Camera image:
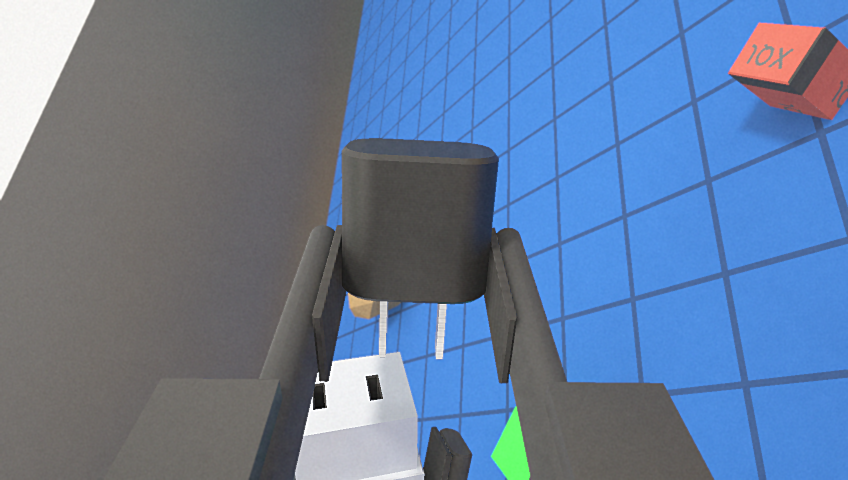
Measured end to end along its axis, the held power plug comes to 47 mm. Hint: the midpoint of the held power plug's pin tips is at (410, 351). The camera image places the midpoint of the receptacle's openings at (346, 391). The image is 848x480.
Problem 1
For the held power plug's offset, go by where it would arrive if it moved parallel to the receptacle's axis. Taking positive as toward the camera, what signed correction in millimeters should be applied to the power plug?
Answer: +1.9 mm
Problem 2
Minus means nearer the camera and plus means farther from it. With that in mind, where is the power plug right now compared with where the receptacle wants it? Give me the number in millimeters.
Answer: +1.9 mm
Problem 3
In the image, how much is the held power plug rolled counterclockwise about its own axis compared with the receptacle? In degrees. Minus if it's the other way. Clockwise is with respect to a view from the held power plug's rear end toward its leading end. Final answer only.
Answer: -12.7
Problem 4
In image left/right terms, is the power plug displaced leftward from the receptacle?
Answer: No
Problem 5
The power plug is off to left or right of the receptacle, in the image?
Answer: Right
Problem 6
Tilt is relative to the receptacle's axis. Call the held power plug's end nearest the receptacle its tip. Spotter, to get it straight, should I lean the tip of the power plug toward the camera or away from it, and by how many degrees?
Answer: Away from the camera, 10.5°
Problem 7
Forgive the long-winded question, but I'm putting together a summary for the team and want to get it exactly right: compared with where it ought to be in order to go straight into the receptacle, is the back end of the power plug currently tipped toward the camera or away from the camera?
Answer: Away
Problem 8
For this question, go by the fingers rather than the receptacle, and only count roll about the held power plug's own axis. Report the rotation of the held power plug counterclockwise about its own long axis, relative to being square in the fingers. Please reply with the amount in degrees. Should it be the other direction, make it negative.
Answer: +0.2
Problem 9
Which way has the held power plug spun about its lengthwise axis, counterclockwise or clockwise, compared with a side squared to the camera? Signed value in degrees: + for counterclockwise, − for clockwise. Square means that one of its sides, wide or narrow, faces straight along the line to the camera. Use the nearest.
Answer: +0.9
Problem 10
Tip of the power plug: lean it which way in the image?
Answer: Right
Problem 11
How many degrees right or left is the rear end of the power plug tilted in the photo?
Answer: 2.9° right.
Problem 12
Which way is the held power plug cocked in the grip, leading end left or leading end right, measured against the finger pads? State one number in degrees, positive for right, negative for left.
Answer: -1.9
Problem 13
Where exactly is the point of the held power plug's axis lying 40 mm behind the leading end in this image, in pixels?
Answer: (419, 180)
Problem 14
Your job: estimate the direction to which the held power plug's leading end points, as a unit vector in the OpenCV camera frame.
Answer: [-0.05, 0.94, 0.34]
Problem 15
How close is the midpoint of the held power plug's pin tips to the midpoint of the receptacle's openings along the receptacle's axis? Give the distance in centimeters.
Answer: 0.94 cm
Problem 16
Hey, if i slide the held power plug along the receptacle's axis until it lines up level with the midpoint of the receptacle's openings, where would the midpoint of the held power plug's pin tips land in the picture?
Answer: (410, 381)
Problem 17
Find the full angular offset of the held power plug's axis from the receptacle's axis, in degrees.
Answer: 10.9°
